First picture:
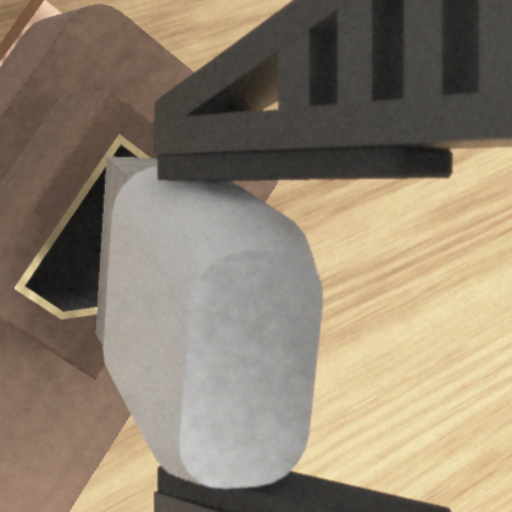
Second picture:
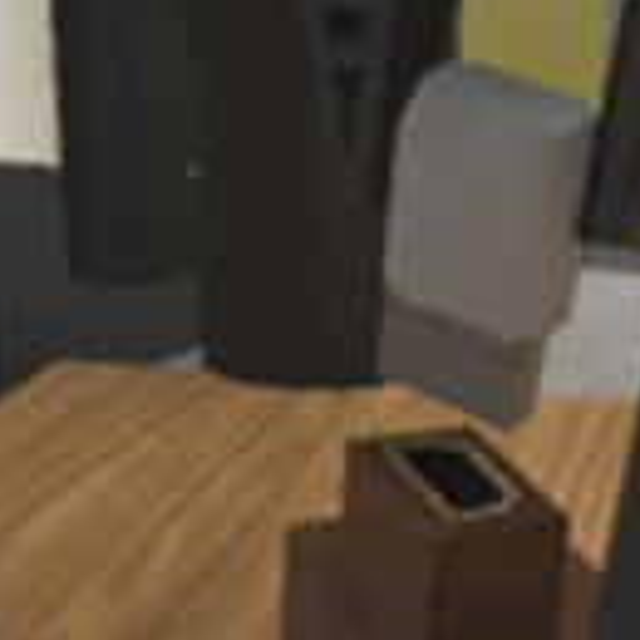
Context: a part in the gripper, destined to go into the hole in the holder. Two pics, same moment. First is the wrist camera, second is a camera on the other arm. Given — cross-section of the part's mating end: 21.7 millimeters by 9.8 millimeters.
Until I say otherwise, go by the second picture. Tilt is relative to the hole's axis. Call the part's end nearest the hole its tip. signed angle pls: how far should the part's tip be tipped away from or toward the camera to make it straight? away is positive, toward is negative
-12°

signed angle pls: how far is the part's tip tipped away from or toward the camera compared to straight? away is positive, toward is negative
+12°

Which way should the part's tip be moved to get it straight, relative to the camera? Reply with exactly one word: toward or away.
toward

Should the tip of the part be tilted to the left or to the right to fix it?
The tip should be tilted to the right.

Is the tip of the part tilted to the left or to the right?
The tip is tilted to the left.

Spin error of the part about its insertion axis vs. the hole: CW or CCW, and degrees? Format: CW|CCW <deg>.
CCW 34
